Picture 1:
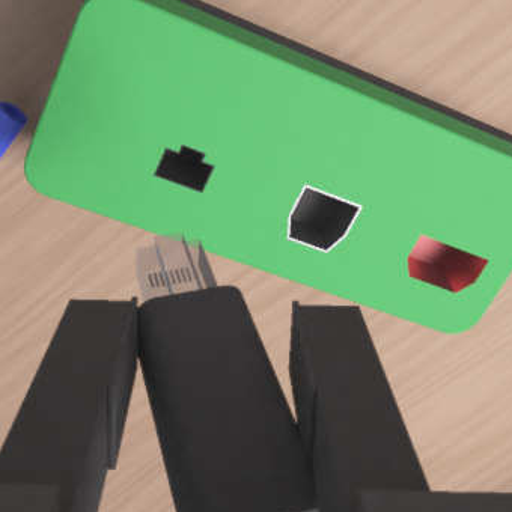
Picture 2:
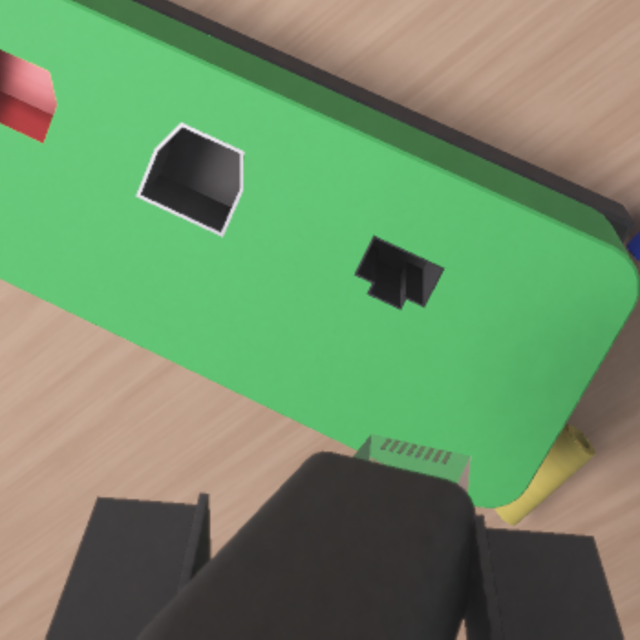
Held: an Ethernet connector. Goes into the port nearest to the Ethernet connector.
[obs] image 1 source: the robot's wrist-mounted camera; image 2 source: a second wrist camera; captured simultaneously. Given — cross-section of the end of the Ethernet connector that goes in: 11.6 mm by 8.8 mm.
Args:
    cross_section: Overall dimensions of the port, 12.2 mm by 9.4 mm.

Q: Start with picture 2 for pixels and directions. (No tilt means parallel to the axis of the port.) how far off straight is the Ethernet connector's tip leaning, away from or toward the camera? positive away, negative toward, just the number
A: +13°

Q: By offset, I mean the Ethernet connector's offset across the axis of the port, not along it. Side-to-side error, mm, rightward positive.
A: 3.6 mm

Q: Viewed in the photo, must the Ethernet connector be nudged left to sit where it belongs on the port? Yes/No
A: Yes

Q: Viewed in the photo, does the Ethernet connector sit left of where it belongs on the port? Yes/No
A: No

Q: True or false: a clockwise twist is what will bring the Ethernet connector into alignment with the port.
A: True

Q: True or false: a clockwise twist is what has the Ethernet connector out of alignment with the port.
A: False

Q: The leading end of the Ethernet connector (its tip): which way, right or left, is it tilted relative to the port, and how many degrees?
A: Right, 13°

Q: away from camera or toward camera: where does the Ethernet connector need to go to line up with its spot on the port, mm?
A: toward camera, 4.2 mm

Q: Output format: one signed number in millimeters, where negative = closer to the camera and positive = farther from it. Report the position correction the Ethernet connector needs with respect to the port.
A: -4.2

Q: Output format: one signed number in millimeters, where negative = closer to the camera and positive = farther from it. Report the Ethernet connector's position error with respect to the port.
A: 4.2
